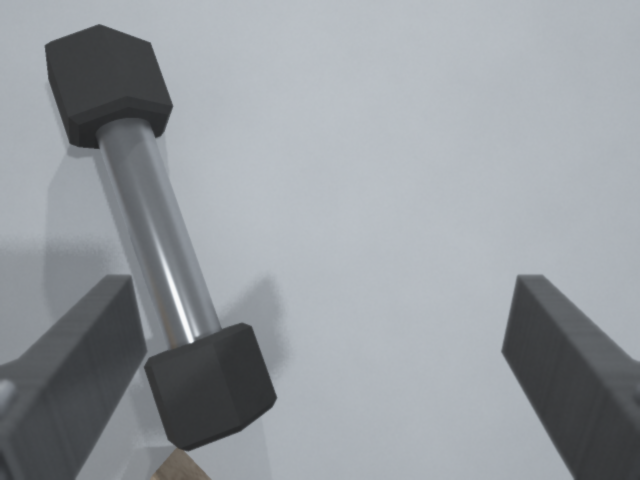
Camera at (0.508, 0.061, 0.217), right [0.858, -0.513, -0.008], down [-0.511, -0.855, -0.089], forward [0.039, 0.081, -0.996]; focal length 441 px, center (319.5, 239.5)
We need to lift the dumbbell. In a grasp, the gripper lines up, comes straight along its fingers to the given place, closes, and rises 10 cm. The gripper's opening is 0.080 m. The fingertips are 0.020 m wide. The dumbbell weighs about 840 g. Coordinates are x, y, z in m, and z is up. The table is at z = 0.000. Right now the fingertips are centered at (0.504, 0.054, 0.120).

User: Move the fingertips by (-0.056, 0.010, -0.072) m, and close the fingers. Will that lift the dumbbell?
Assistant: No.
